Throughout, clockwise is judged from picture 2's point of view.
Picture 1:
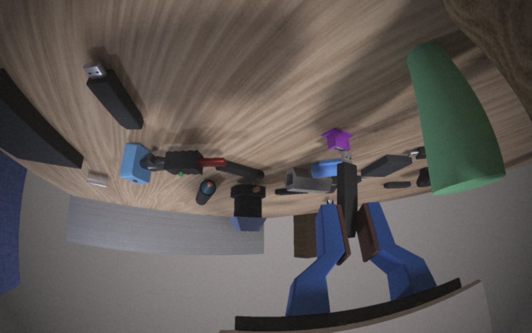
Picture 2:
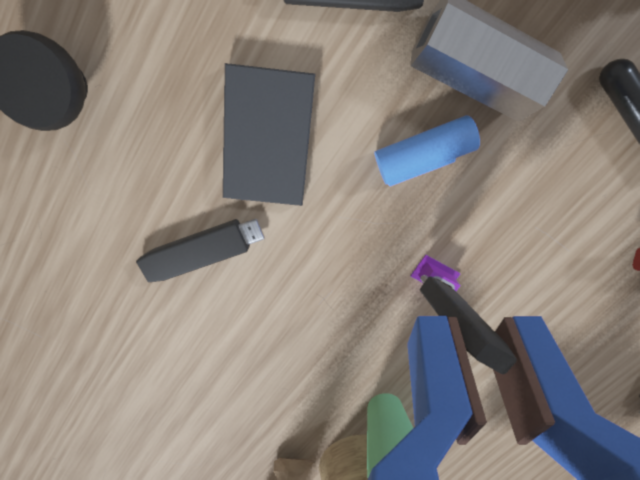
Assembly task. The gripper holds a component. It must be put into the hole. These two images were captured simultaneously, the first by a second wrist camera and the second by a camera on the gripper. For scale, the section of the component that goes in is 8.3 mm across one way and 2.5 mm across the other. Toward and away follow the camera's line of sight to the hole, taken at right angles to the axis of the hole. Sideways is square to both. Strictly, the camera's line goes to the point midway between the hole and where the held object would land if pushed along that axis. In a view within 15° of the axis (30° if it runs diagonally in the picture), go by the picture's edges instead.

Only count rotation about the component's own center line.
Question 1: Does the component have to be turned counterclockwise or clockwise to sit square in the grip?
counterclockwise
